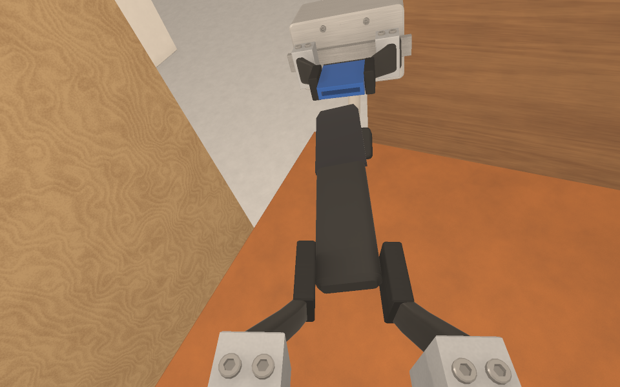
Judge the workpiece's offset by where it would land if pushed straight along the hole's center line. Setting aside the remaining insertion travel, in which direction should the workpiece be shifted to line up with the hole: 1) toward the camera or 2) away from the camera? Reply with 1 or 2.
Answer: 2
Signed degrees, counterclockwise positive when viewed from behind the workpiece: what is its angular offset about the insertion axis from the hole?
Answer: +2.9
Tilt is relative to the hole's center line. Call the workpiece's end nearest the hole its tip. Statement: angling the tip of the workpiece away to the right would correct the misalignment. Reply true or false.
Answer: true
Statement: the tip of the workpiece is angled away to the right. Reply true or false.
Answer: false
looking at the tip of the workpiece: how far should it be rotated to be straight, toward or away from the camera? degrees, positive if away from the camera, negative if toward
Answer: -2.5°
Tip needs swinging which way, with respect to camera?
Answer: Toward the camera.
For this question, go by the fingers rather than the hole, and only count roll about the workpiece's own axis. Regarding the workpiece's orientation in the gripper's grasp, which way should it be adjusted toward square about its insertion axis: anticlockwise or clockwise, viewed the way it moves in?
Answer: Clockwise
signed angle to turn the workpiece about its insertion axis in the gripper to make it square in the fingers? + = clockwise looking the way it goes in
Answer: +14.6°
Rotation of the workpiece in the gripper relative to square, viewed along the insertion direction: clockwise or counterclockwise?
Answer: Counterclockwise
